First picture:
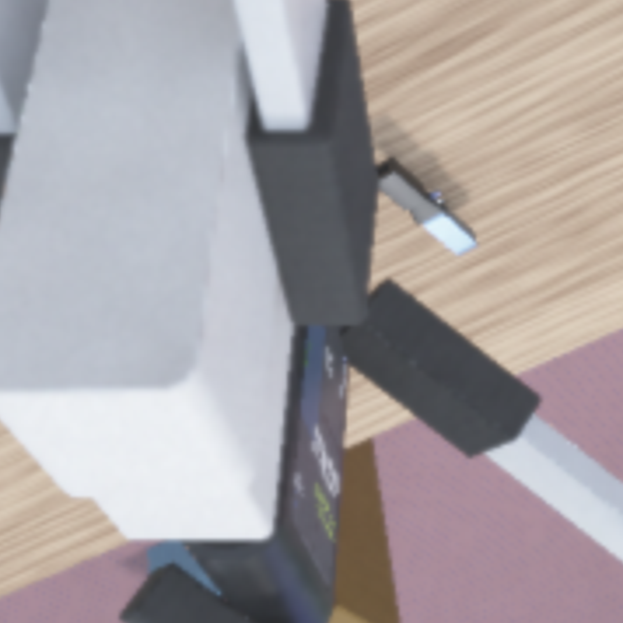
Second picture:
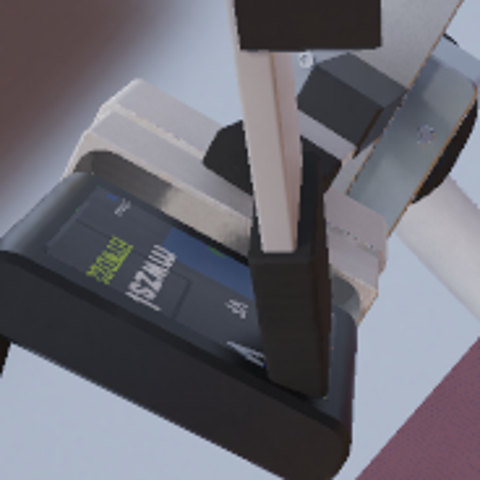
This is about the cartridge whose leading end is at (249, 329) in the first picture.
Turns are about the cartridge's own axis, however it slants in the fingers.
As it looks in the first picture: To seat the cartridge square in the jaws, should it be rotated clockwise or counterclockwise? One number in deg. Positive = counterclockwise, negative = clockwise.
-32
